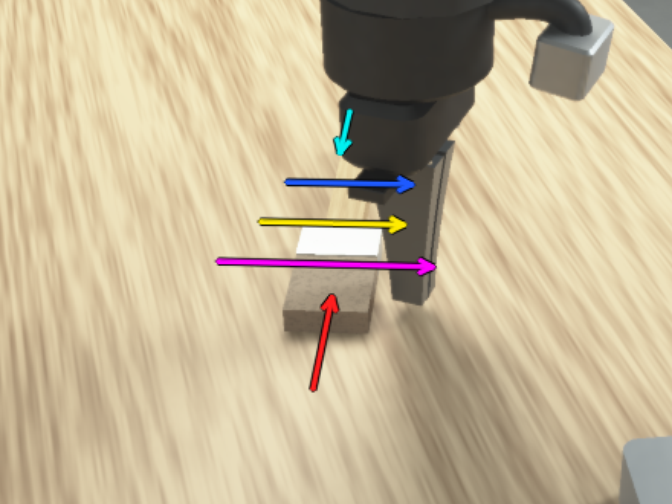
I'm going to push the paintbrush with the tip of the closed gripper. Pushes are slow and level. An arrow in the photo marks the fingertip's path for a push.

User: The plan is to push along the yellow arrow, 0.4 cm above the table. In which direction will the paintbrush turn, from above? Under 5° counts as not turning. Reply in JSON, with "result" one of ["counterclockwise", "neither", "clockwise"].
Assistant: {"result": "clockwise"}
